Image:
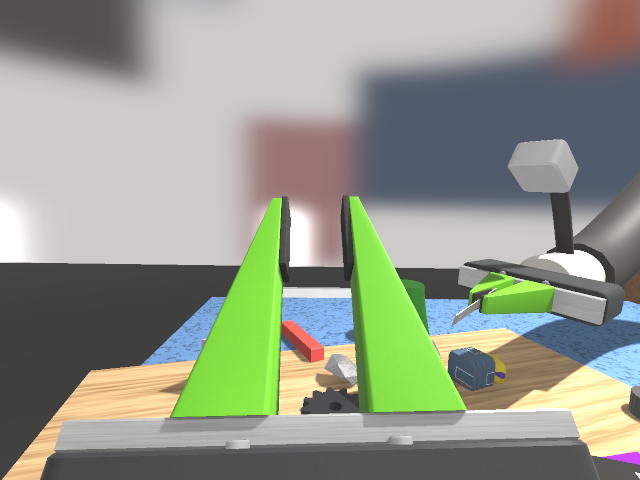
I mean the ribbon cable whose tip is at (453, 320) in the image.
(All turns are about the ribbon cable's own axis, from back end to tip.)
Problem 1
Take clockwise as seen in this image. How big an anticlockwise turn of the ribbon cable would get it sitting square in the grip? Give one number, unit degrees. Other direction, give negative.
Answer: 22.1
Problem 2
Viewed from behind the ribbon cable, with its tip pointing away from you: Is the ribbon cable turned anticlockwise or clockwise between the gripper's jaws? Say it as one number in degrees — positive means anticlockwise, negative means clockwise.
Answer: 22.1
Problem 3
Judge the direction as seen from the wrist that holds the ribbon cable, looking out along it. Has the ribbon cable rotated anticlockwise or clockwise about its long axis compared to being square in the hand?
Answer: Anticlockwise
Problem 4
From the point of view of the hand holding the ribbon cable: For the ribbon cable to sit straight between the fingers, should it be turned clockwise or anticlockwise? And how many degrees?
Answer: Clockwise, 22.1 degrees
